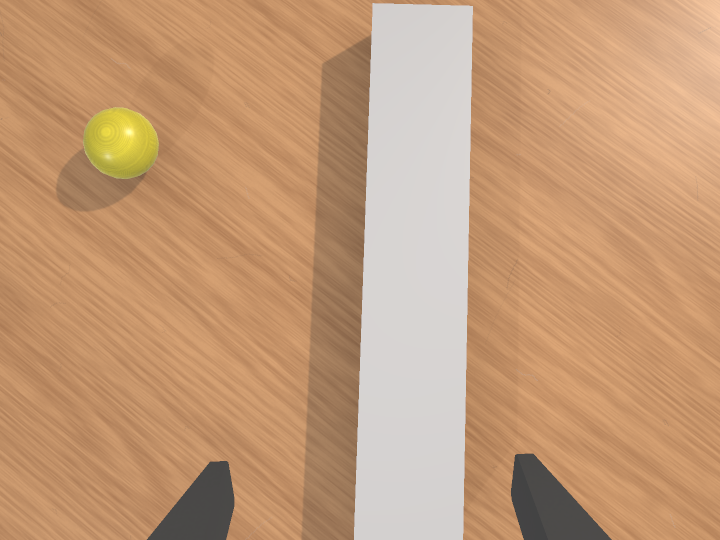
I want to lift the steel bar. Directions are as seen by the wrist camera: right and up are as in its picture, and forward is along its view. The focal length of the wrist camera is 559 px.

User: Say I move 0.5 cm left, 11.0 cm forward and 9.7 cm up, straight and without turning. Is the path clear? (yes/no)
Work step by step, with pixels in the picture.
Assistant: Path of the gripper's tip: [371, 477] to [356, 167]
Height above the table: 12.3 cm to 2.2 cm
After 13.6 cm, a finger hits the steel bar at [437, 190].
Answer: no
